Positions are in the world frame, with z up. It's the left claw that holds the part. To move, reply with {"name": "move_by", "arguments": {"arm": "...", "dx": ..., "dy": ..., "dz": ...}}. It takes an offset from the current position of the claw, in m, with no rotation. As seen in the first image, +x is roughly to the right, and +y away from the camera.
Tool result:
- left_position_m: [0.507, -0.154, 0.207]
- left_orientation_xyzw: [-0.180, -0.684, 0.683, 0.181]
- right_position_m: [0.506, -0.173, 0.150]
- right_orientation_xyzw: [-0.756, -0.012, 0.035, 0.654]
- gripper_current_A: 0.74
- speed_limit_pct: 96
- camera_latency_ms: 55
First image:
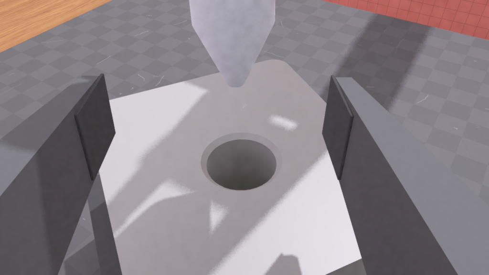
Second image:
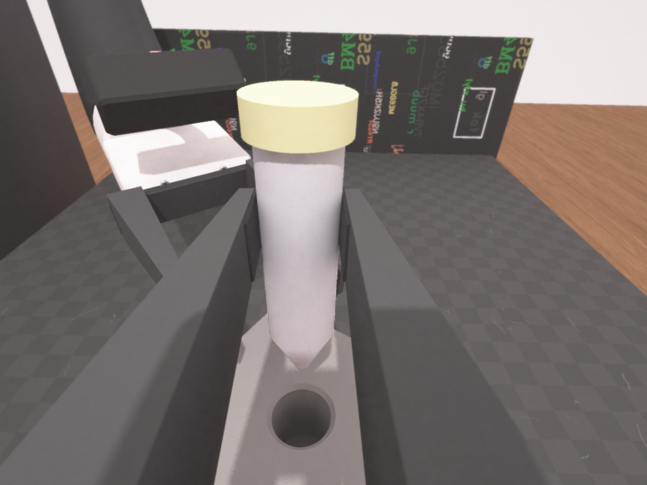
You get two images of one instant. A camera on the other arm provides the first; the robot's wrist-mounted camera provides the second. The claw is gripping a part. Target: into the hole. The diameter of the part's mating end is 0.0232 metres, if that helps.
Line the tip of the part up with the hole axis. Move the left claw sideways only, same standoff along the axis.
{"name": "move_by", "arguments": {"arm": "left", "dx": 0.001, "dy": 0.000, "dz": 0.000}}
